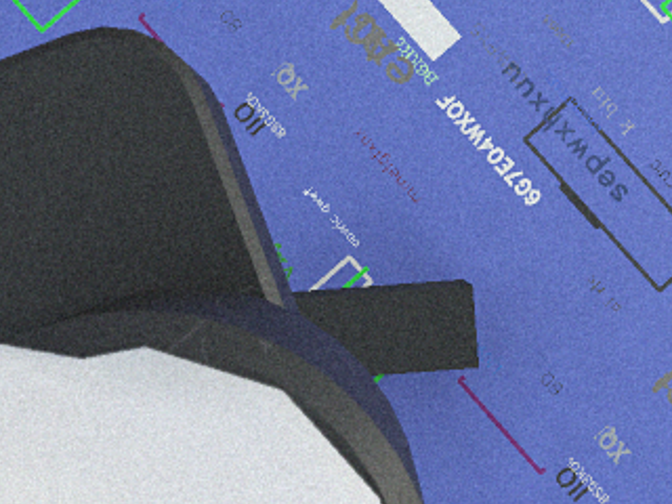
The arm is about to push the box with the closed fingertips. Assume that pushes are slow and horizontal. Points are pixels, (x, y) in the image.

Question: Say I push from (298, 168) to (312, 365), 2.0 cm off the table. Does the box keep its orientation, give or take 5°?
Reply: No
